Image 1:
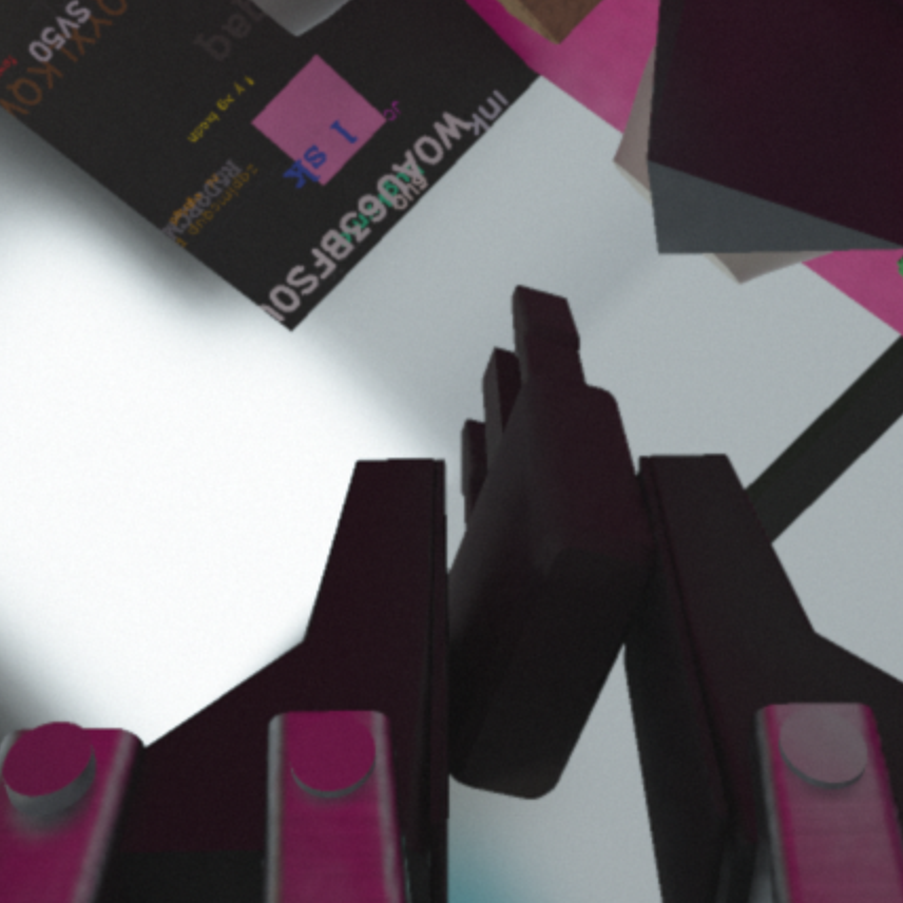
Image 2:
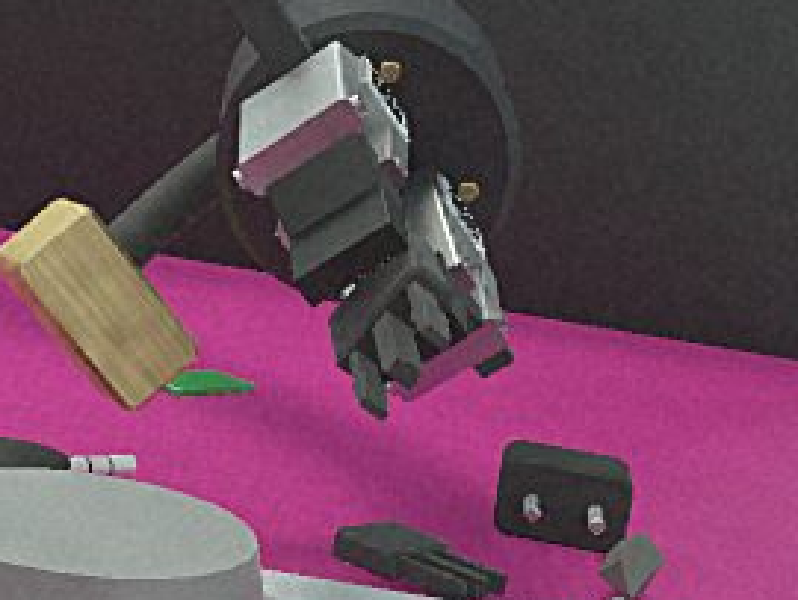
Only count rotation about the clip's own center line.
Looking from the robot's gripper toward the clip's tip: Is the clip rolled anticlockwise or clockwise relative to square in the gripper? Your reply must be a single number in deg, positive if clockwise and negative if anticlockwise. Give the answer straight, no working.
18

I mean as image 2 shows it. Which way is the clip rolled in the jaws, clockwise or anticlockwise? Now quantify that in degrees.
anticlockwise, 18°
